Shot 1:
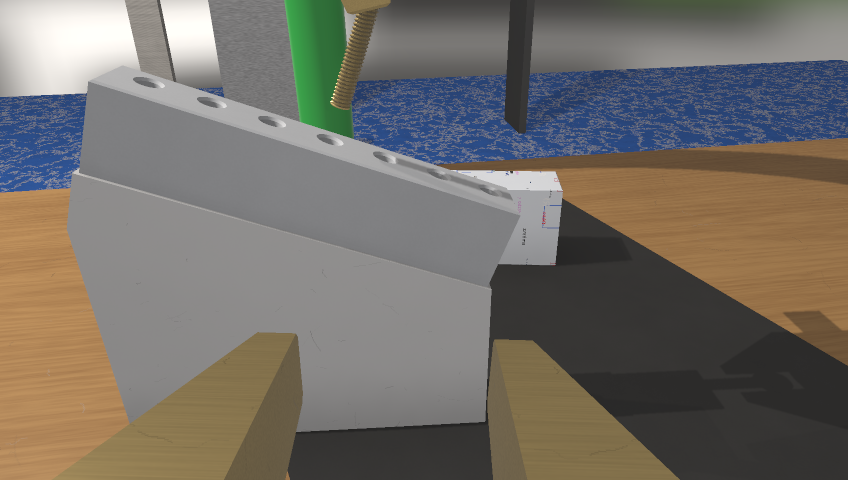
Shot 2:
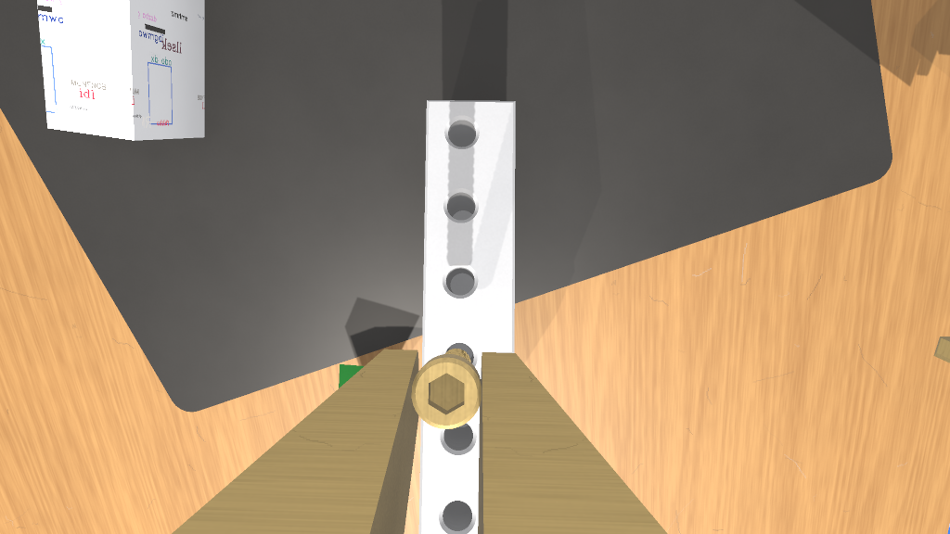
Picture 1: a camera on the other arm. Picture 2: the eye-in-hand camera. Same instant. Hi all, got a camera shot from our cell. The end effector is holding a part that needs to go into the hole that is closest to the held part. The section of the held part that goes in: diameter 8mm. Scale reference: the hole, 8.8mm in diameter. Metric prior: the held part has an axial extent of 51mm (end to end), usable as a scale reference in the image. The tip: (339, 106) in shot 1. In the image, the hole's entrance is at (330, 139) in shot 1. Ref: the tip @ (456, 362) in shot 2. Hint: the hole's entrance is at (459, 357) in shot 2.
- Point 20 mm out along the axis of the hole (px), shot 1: (344, 92)
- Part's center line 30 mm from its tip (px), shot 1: (362, 29)
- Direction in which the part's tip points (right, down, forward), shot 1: [-0.33, 0.85, 0.41]
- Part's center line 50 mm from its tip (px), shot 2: (446, 392)
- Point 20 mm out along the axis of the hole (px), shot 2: (457, 365)
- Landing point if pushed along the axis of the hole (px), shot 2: (458, 357)
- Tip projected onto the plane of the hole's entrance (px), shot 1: (330, 139)
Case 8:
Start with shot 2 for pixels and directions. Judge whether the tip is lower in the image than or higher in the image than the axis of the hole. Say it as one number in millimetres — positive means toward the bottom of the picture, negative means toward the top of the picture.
0.0
